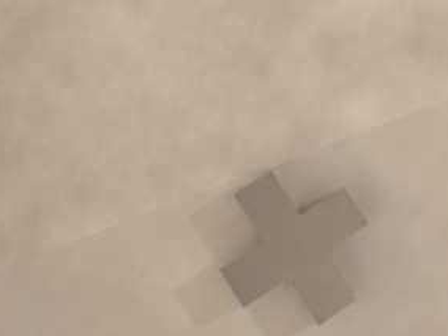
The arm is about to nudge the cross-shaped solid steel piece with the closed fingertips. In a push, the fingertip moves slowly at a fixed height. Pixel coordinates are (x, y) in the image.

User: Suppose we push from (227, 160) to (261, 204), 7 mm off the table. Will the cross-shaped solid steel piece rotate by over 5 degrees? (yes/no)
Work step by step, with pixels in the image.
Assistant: In the image, it goes mostly down.
The center of mass is at (294, 246).
The push's line passes through the center of mass.
Pushing down, through the center of mass, slides it with almost no turn.
Answer: no
